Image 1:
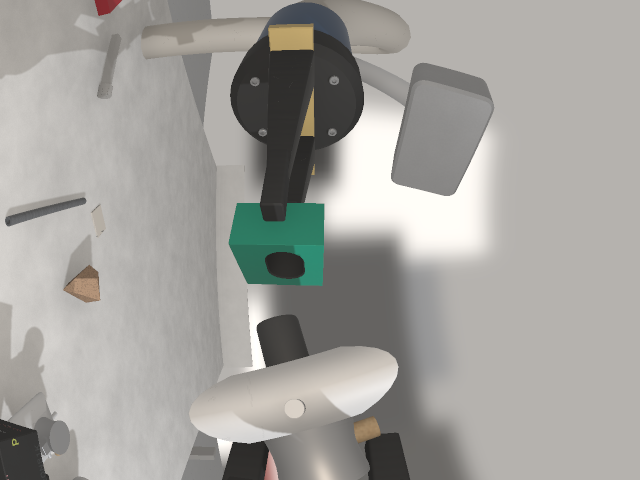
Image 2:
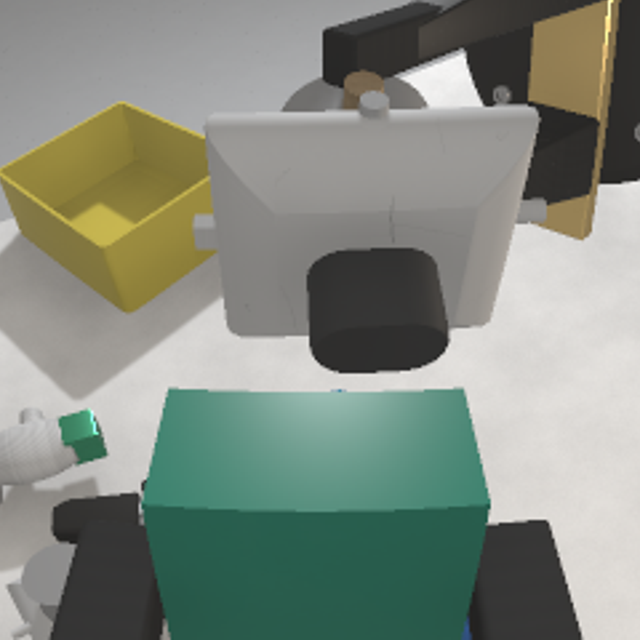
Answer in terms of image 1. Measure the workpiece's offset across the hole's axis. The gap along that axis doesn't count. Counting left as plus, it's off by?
0.9 mm

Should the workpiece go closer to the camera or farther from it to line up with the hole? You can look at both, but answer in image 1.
Farther

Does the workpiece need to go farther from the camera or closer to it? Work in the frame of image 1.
Farther from the camera, by 7.6 mm.

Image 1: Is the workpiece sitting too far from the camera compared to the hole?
No

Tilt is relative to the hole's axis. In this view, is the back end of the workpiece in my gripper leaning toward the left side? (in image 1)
No

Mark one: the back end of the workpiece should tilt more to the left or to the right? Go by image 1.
left
